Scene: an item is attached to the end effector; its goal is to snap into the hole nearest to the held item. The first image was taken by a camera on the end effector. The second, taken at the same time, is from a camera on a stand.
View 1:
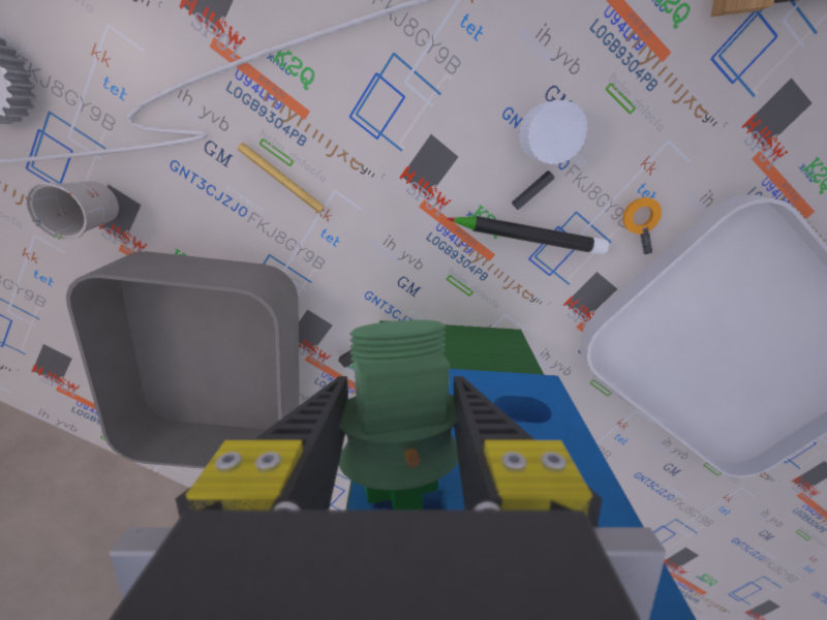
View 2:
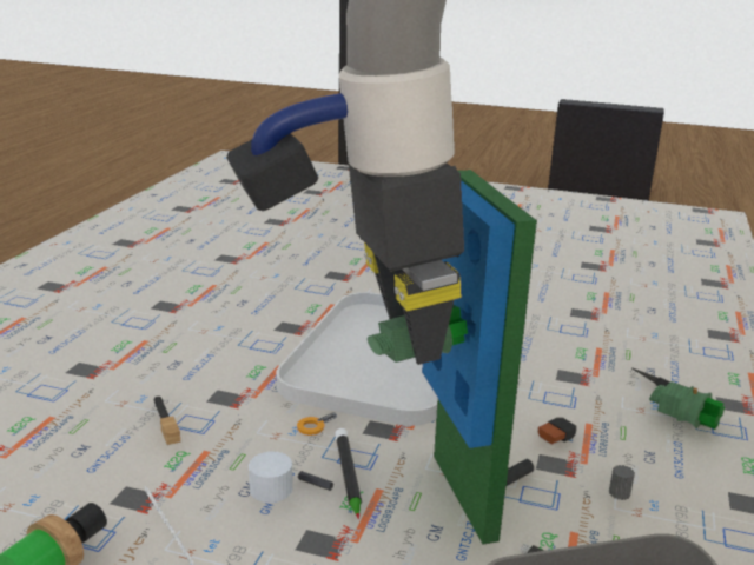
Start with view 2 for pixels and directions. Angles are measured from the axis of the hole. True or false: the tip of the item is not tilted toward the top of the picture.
False
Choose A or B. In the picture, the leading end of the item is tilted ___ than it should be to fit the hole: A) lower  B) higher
B
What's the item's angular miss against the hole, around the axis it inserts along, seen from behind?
14 degrees counterclockwise
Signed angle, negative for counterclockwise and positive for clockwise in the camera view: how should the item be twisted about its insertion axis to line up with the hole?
14°
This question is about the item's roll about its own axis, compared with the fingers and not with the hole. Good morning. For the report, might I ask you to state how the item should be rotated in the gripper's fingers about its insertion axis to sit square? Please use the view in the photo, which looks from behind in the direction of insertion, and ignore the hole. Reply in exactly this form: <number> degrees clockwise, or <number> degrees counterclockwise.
14 degrees clockwise
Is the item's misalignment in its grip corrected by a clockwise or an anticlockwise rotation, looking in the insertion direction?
Clockwise
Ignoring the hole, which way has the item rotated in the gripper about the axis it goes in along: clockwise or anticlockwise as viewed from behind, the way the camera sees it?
anticlockwise
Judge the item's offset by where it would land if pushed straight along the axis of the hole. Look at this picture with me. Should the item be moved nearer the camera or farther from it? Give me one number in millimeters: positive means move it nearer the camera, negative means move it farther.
-4 mm
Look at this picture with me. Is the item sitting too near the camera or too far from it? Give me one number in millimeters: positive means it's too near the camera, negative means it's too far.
+4 mm
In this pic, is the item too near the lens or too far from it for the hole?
Too near
